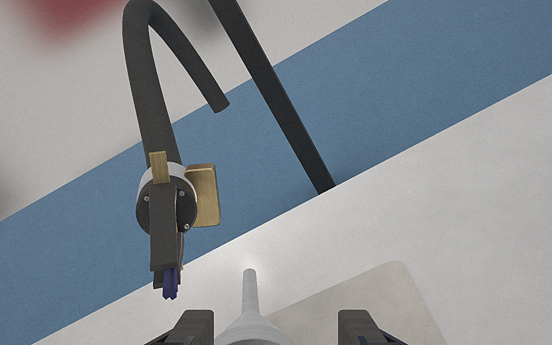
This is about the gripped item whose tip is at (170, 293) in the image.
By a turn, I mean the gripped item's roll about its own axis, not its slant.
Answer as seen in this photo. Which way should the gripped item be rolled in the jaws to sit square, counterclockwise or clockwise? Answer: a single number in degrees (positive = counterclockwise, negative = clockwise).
-27
